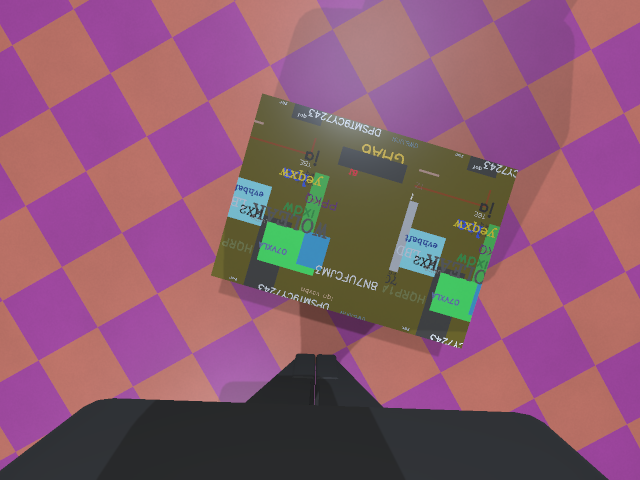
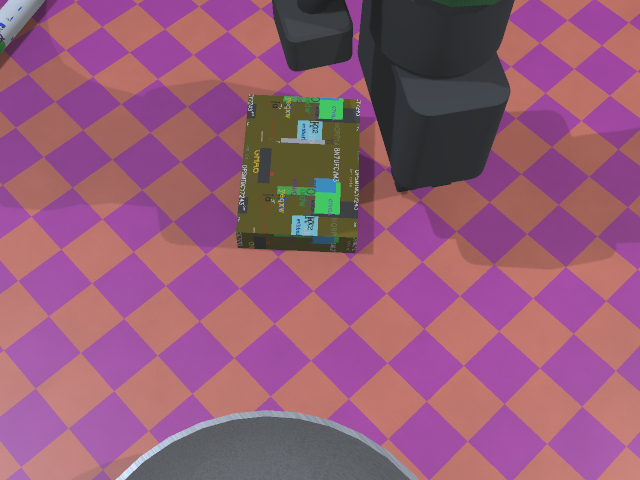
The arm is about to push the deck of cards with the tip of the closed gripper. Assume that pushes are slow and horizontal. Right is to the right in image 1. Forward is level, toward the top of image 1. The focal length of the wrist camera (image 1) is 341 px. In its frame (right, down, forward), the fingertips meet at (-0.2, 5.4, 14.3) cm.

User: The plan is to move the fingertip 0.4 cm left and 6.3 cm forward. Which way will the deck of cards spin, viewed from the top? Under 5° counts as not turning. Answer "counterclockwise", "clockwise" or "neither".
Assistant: clockwise

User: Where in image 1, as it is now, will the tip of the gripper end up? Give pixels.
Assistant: (304, 218)

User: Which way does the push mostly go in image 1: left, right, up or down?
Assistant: up

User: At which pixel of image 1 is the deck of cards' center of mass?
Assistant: (360, 223)

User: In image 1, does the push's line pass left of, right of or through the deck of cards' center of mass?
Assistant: Left of it
